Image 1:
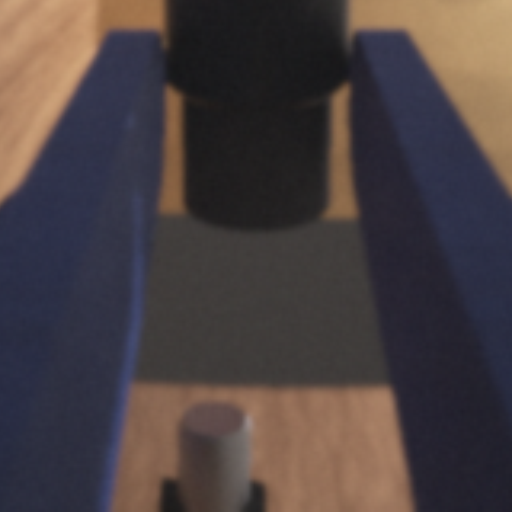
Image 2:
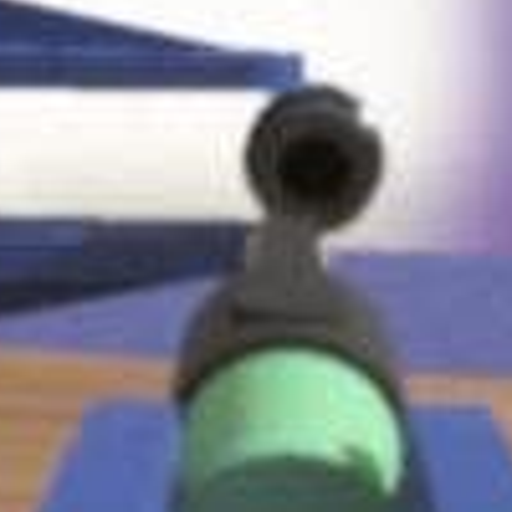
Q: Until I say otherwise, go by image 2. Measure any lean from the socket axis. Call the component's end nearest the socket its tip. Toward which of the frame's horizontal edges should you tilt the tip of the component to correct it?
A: Toward the bottom edge
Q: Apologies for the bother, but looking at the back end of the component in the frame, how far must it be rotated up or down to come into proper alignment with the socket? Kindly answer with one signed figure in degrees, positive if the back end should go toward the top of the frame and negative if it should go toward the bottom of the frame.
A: +2°
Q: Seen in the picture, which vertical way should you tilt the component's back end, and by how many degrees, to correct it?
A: Up, 2°
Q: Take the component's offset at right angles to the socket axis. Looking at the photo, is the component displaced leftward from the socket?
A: Yes
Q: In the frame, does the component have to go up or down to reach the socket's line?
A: It has to go up in the frame.
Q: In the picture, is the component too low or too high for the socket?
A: It's too low in the picture.
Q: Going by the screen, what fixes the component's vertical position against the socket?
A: Bring it higher
